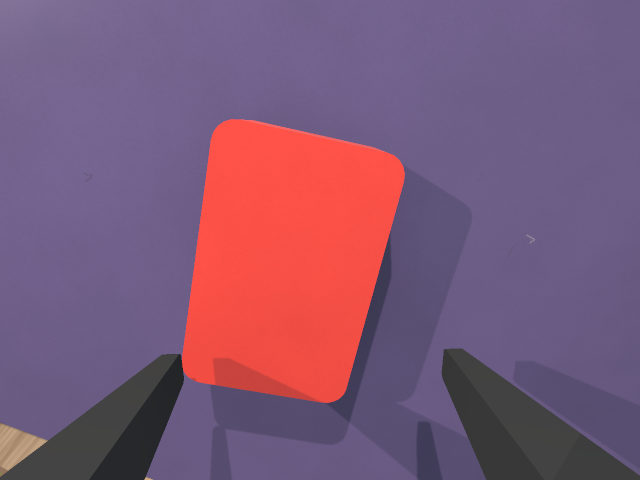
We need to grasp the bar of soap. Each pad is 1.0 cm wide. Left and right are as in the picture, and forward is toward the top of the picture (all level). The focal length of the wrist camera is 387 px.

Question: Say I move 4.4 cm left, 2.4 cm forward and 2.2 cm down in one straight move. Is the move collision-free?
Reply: No.
